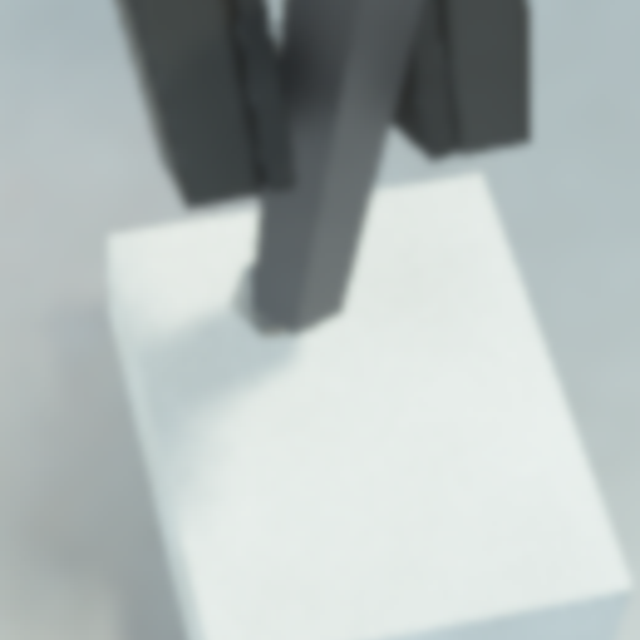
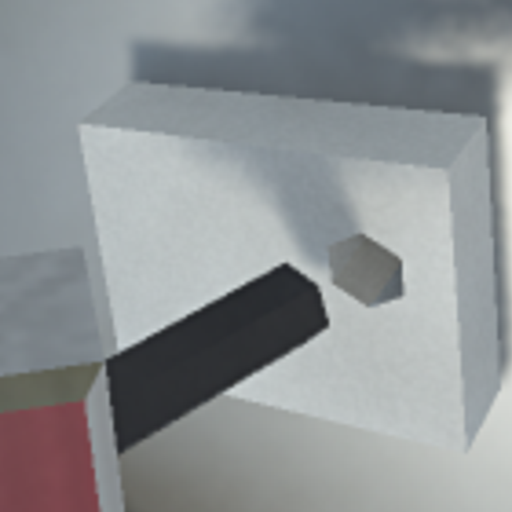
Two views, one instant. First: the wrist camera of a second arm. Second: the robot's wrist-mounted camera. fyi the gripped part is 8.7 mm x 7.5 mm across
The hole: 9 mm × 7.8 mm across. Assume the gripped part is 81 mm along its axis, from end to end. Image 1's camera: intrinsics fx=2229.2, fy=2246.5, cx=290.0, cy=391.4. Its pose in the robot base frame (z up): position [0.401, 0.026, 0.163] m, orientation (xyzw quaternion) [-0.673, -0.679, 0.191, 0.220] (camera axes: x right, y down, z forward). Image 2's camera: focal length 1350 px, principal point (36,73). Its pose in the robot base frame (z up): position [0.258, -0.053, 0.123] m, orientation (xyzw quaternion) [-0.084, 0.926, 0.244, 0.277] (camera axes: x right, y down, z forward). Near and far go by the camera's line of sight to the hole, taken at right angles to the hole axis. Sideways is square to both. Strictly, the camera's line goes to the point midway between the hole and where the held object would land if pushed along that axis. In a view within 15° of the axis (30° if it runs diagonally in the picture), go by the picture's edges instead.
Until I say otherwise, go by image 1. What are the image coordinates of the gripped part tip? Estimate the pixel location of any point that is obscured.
(297,287)
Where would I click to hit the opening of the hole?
(280,296)
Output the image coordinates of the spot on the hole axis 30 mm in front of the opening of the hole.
(295,52)
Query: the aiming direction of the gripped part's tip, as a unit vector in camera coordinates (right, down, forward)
[-0.05, 0.26, 0.96]
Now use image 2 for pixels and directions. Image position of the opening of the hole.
(365,271)
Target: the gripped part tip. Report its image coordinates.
(300,300)
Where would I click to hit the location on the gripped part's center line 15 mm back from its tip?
(191,362)
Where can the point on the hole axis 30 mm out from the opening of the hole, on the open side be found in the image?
(234,449)
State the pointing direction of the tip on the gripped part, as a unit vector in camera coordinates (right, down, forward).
[0.79, -0.30, 0.53]
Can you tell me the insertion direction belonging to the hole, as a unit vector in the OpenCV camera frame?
[0.55, -0.41, 0.73]
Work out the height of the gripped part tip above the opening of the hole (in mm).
6.8
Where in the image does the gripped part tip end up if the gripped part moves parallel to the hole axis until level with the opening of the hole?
(327,265)
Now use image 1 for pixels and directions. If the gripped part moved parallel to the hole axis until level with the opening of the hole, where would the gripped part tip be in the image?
(293,336)
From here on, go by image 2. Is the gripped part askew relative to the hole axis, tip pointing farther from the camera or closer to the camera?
Closer
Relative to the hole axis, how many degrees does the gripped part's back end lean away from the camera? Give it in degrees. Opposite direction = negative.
8
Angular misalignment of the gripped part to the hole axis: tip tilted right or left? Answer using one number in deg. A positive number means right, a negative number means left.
17
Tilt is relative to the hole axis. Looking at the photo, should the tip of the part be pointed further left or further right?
It should be pointed further left.
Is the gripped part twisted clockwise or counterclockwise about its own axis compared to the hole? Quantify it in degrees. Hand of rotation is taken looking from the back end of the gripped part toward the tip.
15 degrees counterclockwise
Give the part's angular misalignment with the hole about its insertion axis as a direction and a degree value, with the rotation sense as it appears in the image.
anticlockwise 15 deg
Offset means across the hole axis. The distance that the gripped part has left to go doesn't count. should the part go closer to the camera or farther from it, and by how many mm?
closer to the camera, 2.5 mm
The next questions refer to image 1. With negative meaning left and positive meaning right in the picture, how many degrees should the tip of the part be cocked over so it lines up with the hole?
2°
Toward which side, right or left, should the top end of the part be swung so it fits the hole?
left
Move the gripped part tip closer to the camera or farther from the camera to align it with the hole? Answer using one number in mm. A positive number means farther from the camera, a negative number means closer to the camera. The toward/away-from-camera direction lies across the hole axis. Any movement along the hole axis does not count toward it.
3.9
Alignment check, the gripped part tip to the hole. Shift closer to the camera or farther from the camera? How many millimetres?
3.9 mm farther
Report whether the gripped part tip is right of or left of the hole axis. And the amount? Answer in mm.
1.3 mm right
